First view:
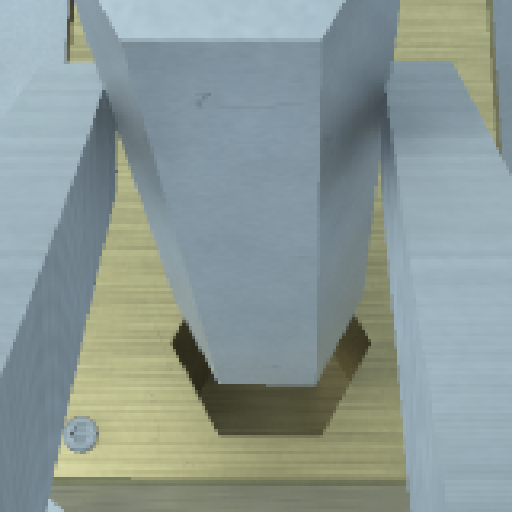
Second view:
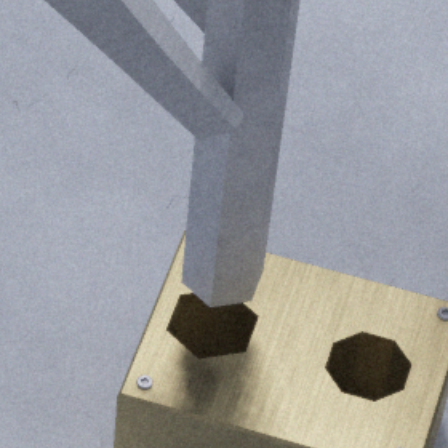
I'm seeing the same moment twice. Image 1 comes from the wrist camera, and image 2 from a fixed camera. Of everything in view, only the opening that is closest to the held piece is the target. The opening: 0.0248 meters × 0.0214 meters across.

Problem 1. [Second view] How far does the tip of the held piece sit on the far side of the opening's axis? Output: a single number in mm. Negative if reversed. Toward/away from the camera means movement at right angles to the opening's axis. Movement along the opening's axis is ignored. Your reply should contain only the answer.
-0.3

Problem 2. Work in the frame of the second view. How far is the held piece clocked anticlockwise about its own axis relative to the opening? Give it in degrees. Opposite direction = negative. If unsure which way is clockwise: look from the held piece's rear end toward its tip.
0

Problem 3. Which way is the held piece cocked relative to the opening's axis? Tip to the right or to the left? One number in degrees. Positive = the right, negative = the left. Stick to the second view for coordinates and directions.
0
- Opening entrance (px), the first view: (270, 342)
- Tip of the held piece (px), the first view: (268, 298)
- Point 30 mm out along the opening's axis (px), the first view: (264, 288)
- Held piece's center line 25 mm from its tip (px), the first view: (262, 244)
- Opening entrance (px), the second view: (212, 323)
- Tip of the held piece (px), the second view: (222, 276)
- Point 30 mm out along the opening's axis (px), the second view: (221, 248)
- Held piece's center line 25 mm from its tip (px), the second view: (229, 211)
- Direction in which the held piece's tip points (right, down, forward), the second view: [0.00, 0.59, 0.80]
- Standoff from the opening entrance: 19.8 mm
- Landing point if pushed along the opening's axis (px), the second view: (216, 324)
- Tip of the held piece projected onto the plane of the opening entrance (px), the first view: (271, 333)
